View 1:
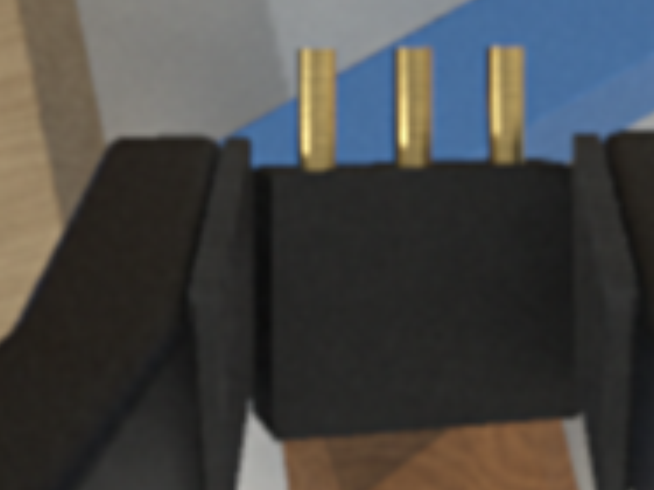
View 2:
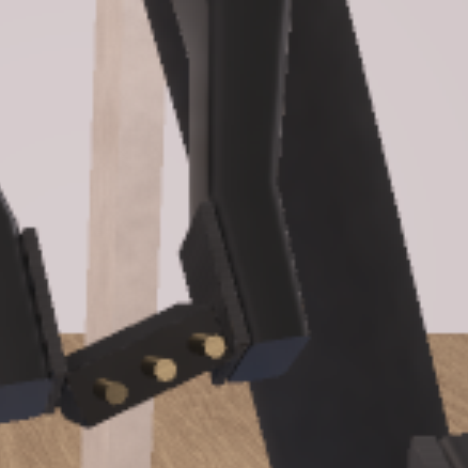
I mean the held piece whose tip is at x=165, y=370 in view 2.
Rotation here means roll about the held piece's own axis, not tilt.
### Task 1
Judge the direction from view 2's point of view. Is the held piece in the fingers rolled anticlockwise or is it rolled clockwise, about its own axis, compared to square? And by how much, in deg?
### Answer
16° anticlockwise
